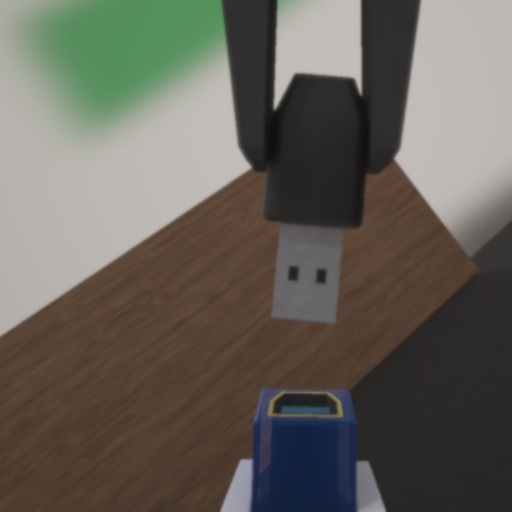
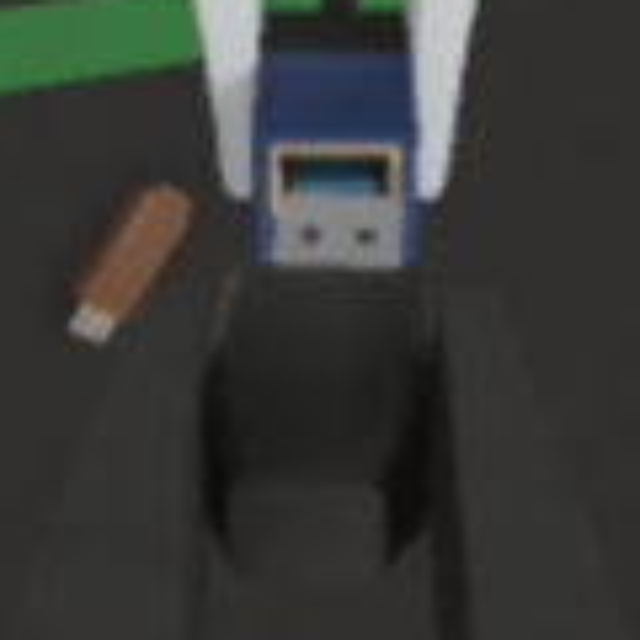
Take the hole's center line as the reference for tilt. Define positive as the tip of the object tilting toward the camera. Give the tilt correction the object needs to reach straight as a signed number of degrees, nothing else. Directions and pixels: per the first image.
2
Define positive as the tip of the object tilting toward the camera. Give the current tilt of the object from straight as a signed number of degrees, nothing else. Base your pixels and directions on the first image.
-2
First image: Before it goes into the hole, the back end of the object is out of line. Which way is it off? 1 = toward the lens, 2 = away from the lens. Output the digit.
1
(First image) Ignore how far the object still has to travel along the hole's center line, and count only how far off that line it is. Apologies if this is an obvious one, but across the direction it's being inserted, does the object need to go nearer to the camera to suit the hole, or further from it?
further
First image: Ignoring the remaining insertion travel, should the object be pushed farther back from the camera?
Yes.
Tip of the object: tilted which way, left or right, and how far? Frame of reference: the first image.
4° to the left
